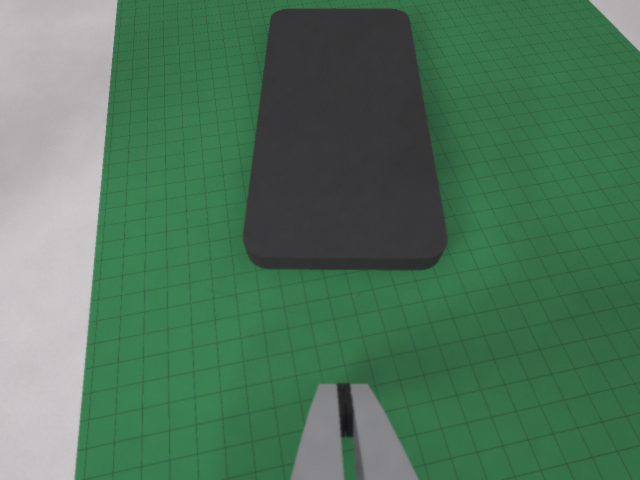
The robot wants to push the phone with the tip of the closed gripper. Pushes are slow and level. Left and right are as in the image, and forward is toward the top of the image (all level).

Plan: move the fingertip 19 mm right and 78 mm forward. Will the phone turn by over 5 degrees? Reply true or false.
true

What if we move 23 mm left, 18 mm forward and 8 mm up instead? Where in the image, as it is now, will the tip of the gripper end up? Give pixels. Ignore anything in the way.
(272, 331)
